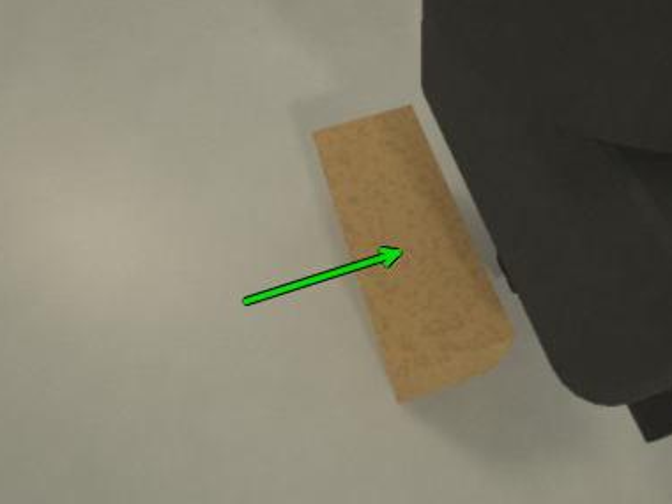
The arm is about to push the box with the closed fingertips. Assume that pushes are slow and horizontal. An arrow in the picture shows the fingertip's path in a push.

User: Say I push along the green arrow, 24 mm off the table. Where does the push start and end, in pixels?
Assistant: From [245, 301] to [397, 252]

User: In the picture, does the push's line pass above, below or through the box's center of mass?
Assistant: Through it

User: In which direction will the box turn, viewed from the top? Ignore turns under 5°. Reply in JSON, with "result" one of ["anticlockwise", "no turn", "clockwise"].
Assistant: {"result": "no turn"}
